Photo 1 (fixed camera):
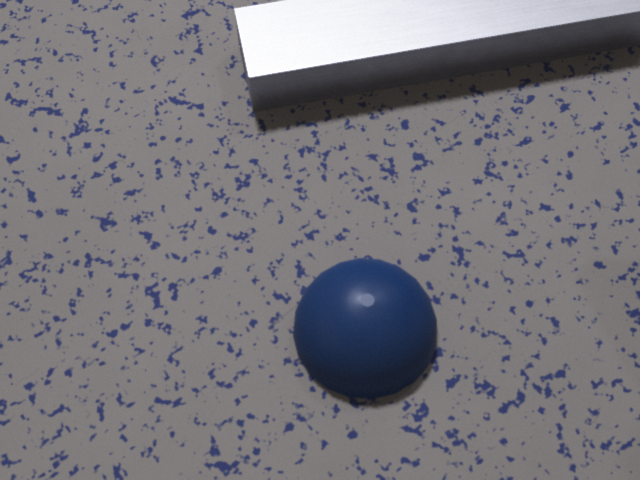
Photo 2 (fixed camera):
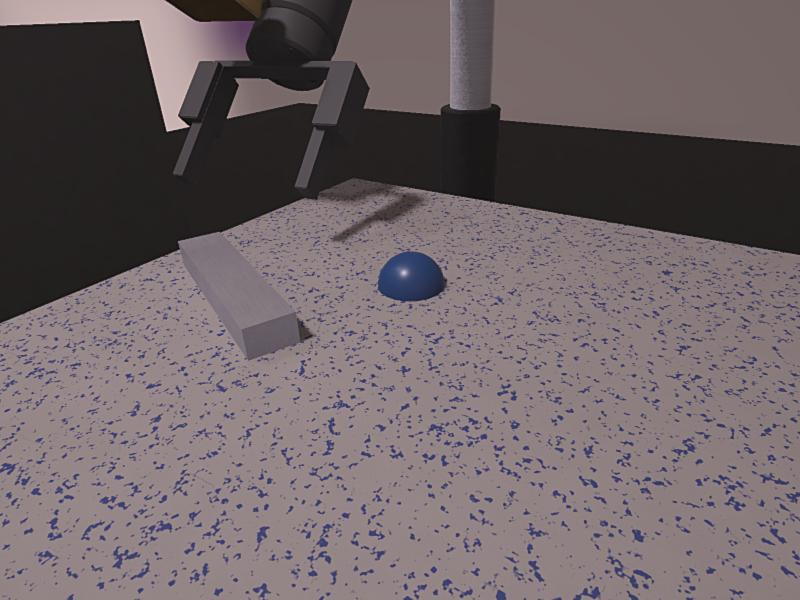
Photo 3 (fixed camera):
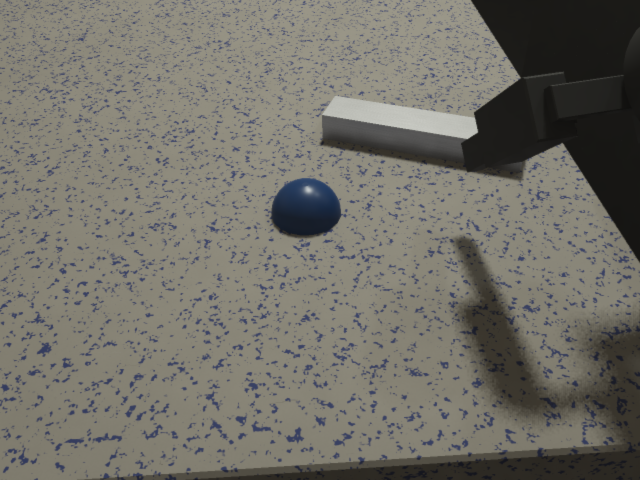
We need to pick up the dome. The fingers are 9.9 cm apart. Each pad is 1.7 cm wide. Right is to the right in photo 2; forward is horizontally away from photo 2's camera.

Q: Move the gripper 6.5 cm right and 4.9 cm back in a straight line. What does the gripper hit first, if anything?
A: Nothing
